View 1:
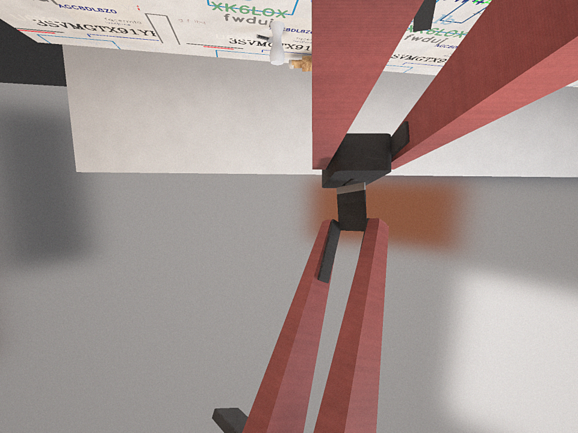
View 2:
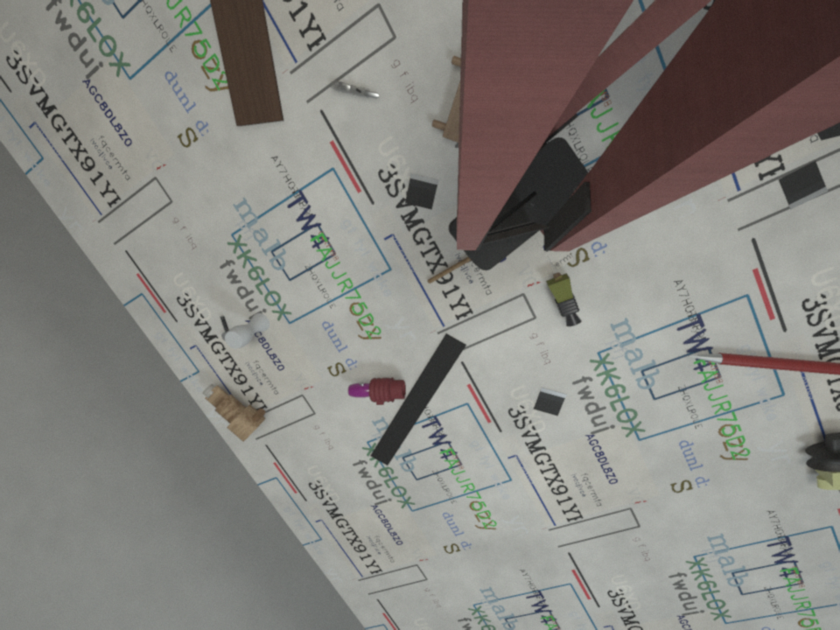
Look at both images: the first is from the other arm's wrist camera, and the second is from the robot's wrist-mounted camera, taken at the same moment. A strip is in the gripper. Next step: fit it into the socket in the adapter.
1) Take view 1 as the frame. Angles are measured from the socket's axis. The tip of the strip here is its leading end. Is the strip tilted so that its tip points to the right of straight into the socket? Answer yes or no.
no

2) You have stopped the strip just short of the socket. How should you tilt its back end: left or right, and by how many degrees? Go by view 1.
Left, 2°

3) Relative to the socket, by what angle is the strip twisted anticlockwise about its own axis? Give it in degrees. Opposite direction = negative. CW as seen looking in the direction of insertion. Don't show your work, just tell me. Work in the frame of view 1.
-25

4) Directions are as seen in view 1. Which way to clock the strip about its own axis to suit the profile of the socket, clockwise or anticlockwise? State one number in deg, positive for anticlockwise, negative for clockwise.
+25

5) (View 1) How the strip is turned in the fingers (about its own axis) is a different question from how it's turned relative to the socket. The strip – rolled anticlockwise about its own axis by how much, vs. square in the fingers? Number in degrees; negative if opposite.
+15

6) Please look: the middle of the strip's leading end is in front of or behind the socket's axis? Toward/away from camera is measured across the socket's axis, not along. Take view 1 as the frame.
Behind

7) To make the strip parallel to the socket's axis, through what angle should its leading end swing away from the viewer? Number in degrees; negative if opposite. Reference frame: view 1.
+2

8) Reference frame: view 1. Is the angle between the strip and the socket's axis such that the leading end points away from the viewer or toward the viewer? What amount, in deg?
Toward, 2°
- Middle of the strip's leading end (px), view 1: [349, 185]
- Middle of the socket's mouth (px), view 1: [347, 182]
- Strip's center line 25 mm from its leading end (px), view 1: [351, 229]
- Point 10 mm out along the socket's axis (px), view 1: [347, 201]
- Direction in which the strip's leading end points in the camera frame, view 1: [-0.04, -1.00, 0.00]
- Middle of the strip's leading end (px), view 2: [499, 230]
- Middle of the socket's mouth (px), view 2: [509, 213]
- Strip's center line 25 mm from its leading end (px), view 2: [513, 236]
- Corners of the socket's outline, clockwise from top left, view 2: [482, 233], [534, 190], [536, 193], [484, 236]
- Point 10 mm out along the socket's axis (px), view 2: [514, 213]
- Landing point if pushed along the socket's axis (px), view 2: [499, 230]
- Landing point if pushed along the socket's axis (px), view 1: [349, 184]

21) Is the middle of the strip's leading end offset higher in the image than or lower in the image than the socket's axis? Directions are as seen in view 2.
Lower
